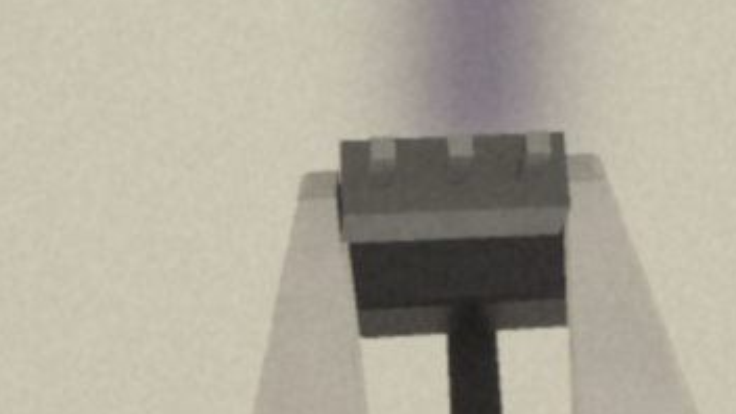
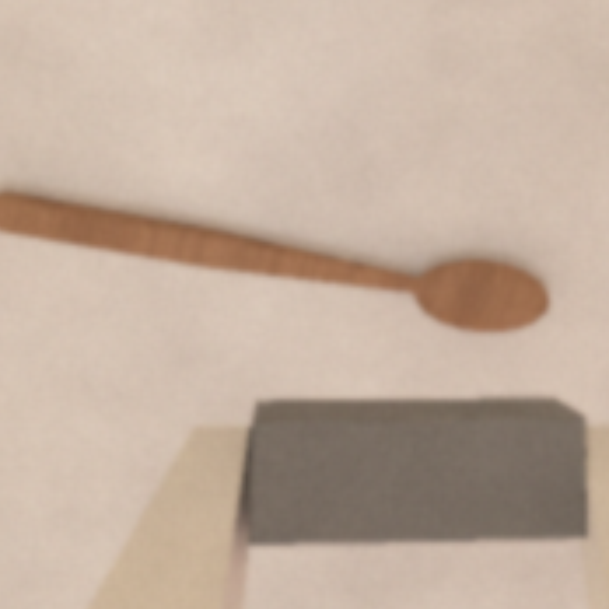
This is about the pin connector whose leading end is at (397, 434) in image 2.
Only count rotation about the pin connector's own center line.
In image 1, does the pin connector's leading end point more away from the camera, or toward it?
Toward
